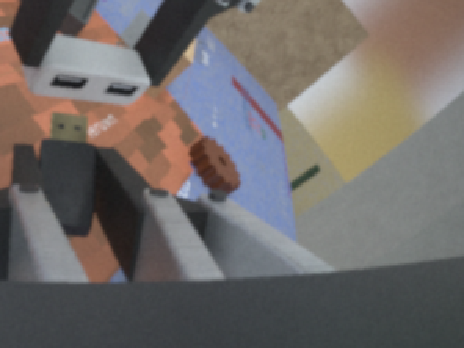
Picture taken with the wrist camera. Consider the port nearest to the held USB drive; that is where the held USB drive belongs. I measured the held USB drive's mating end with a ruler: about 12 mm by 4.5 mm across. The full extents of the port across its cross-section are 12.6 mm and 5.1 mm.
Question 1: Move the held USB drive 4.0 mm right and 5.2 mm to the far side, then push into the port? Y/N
No. Swing the held USB drive's tail end 16° right and 10° to the far side, pivoting on its leading end. Turn it 21° clockwise, as seen from its tail end. Then make that move, and slide it straight in.
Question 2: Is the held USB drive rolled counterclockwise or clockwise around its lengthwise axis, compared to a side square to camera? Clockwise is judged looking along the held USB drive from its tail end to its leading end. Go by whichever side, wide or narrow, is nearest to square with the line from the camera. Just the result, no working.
clockwise
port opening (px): [69, 82]
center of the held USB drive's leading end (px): [68, 117]
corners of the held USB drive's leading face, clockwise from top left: [51, 111], [87, 115], [85, 123], [50, 119]
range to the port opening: 17.5 cm
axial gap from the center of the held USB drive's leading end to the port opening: 16.9 mm
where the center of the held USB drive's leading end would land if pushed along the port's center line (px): [56, 77]
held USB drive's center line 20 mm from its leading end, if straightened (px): [85, 170]
